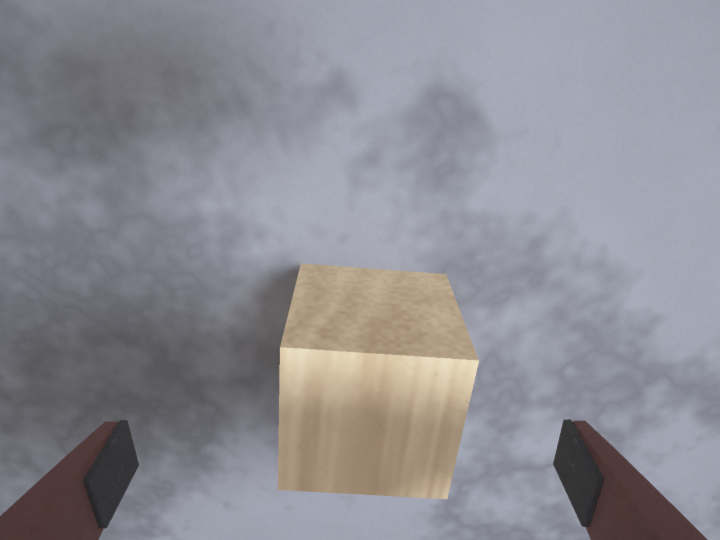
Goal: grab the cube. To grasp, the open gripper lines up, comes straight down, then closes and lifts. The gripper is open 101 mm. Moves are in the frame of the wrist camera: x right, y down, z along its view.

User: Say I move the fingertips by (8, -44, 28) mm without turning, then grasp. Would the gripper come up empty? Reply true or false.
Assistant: true
